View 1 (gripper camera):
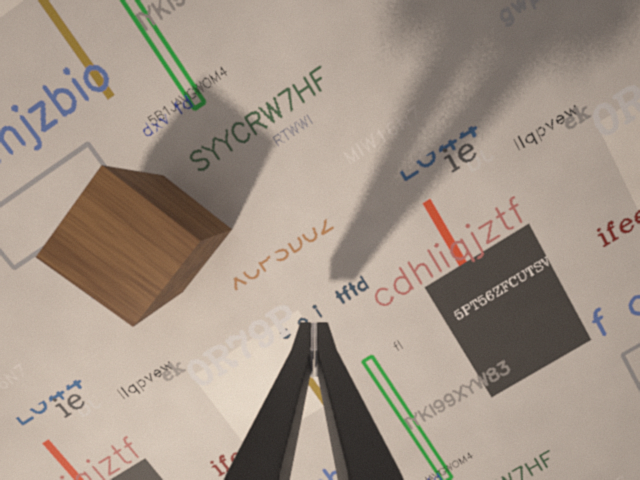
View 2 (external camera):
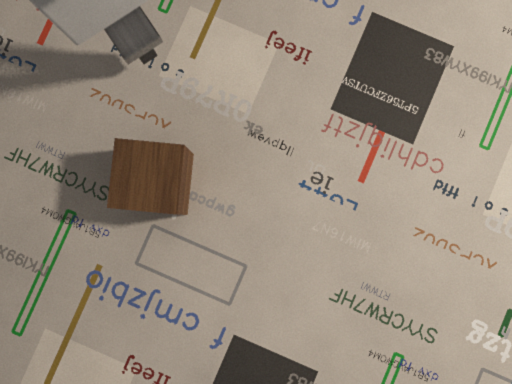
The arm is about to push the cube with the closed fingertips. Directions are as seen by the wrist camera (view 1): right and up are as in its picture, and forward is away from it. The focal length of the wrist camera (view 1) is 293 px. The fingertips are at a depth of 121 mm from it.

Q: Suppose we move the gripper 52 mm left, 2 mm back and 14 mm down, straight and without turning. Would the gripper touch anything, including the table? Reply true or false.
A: false

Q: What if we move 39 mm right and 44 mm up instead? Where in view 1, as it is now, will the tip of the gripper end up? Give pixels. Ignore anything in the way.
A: (409, 226)

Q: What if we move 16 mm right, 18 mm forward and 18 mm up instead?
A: (348, 284)

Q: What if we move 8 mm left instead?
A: (294, 333)

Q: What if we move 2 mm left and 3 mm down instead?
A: (308, 340)
